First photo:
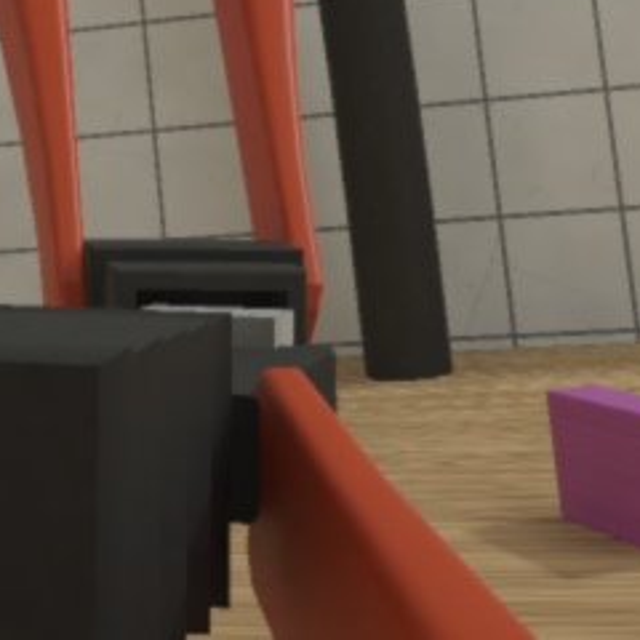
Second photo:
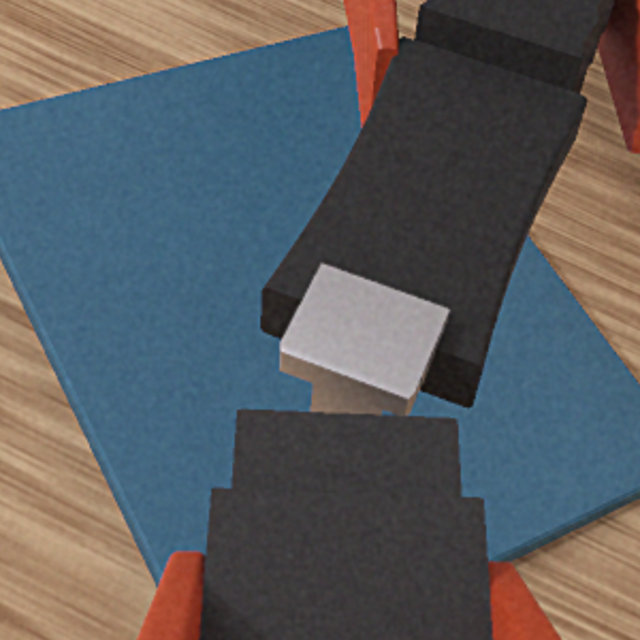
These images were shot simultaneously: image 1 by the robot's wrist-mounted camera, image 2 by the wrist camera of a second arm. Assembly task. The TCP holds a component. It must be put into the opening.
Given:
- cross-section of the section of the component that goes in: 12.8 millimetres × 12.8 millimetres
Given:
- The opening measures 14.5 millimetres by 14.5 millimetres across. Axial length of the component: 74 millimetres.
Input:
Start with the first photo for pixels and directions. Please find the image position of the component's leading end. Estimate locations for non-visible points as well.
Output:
(223, 379)

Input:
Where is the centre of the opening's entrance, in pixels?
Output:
(211, 368)

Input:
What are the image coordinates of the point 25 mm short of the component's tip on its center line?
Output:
(160, 412)

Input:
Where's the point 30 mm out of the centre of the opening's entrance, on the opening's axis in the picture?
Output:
(277, 420)

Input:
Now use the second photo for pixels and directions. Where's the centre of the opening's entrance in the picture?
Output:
(340, 466)

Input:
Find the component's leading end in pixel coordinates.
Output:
(339, 409)

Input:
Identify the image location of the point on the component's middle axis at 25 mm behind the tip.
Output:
(428, 216)

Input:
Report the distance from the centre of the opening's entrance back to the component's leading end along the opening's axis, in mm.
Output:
6.0

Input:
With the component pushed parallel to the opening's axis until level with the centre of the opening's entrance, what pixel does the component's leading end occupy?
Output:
(338, 467)

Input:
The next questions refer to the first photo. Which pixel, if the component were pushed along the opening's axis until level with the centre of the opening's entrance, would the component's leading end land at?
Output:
(212, 371)

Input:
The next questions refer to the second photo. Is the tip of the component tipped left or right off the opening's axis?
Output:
Left

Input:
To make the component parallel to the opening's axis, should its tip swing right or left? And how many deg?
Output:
21 degrees right

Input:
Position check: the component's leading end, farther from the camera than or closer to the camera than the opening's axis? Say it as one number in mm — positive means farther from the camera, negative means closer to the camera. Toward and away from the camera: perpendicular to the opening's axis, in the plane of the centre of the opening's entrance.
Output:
0.2

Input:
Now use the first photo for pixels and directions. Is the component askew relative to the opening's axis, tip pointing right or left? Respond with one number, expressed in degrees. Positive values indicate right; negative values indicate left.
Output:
21

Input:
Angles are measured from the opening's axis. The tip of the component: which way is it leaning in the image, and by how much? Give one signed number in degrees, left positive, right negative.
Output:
-21°
